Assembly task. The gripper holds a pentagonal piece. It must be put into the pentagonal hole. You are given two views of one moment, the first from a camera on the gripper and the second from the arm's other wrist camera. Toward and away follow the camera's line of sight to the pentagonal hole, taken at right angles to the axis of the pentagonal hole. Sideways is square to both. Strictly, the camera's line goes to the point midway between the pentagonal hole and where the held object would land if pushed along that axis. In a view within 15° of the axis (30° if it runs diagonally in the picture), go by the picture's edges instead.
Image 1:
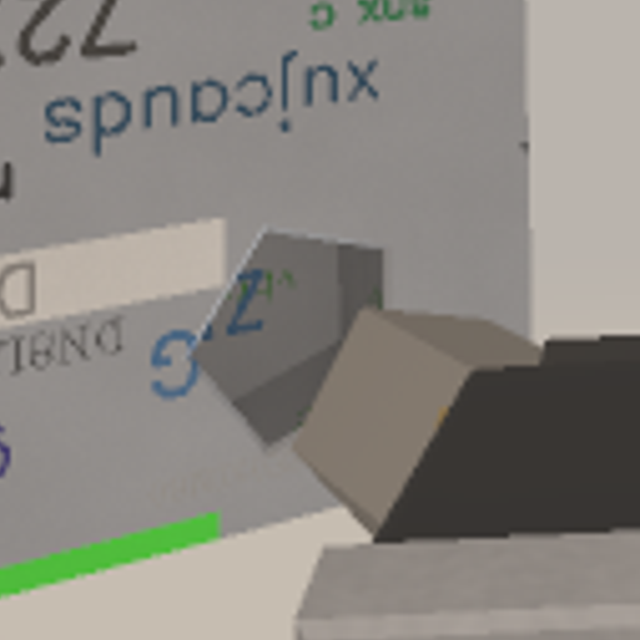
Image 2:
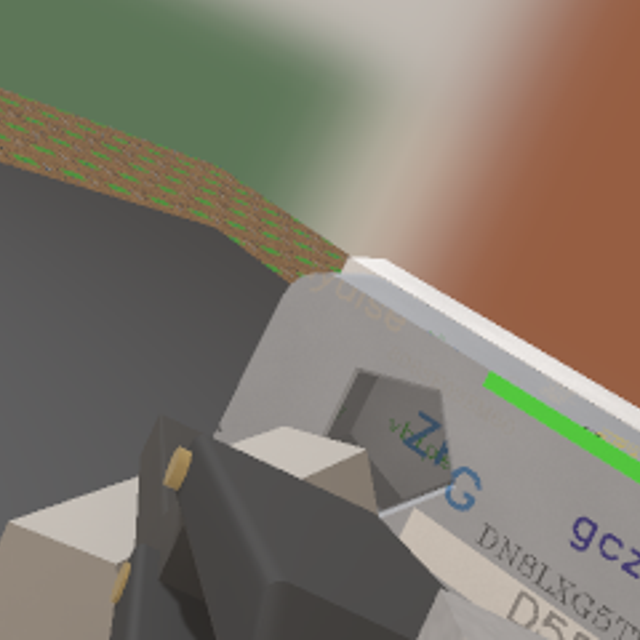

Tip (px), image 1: (405, 414)
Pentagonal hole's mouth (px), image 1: (301, 333)
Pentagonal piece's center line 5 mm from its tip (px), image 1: (420, 425)
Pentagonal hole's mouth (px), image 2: (388, 440)
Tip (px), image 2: (317, 501)
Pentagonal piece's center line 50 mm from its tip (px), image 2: (198, 562)
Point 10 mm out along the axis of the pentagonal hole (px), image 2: (375, 446)
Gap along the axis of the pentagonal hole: 51 mm
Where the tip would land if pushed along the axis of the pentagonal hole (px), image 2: (391, 466)
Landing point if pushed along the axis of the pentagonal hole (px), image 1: (281, 306)
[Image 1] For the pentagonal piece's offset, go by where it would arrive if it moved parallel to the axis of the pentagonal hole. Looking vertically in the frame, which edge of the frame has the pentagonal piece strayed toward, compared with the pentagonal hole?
The top edge
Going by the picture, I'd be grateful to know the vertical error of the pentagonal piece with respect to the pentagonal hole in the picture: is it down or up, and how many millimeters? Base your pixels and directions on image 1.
Up, 5 mm
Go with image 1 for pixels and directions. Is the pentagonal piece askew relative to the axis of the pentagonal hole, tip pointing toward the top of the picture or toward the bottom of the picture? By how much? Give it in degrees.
Down, 3°
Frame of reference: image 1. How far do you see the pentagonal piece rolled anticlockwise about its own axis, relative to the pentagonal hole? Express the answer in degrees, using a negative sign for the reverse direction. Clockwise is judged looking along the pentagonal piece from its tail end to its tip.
2
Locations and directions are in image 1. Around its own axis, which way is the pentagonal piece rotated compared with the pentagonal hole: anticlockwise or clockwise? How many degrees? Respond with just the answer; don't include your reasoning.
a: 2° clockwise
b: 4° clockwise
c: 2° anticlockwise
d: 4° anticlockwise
c
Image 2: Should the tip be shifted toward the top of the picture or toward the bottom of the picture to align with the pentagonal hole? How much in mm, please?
Up, 5 mm
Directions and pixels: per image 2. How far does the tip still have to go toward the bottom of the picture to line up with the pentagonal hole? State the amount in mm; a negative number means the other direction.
-5
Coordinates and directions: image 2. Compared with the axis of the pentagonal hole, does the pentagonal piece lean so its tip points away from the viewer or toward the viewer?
Toward
